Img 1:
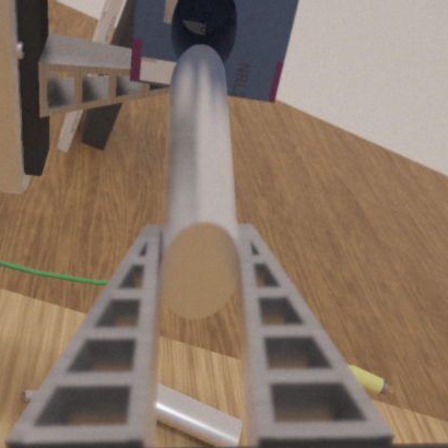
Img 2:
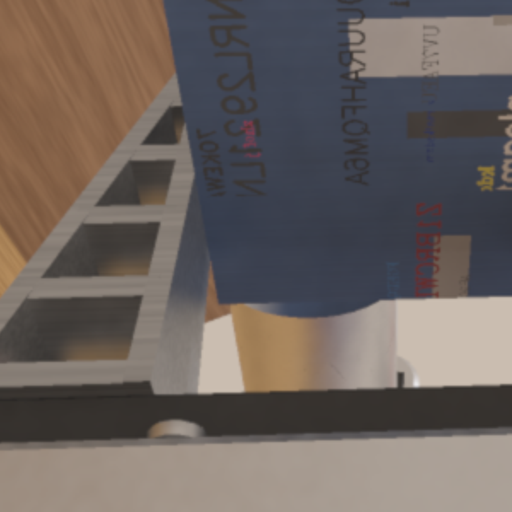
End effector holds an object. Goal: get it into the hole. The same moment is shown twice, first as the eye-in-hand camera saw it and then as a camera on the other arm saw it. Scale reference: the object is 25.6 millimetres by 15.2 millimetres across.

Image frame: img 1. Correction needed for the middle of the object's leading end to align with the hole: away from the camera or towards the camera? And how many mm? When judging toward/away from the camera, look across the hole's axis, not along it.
9.3 mm towards

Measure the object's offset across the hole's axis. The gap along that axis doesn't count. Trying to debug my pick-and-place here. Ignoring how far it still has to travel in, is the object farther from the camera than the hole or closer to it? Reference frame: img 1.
Farther

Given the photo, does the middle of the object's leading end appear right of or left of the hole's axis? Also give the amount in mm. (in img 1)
0.7 mm left

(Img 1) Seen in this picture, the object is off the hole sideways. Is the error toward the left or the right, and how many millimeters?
Toward the left, 0.7 mm

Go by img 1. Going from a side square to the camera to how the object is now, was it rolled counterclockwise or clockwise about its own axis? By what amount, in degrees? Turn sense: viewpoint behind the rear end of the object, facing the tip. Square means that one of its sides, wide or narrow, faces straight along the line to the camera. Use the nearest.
7° clockwise

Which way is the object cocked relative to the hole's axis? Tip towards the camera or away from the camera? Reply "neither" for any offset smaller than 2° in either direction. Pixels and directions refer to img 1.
neither

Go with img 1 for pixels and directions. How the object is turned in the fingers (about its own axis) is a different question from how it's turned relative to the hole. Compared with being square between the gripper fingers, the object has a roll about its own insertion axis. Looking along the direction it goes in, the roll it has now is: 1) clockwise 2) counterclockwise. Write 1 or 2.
1

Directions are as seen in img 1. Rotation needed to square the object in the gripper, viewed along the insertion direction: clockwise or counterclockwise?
Counterclockwise

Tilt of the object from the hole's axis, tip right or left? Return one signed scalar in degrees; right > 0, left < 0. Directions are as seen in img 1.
-2

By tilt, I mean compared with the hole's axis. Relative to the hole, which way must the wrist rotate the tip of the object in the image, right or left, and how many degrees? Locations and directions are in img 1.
Right, 2 degrees
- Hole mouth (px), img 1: (203, 30)
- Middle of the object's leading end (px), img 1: (197, 89)
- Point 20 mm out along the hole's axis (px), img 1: (201, 61)
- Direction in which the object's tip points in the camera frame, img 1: [-0.03, -0.68, 0.73]
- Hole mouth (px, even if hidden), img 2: (372, 191)
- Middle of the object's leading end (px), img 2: (311, 276)
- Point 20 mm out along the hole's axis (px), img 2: (374, 286)
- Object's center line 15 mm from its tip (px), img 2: (316, 335)
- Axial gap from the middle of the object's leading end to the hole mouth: 17.5 mm
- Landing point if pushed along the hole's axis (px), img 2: (304, 192)
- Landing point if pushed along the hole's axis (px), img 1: (199, 61)
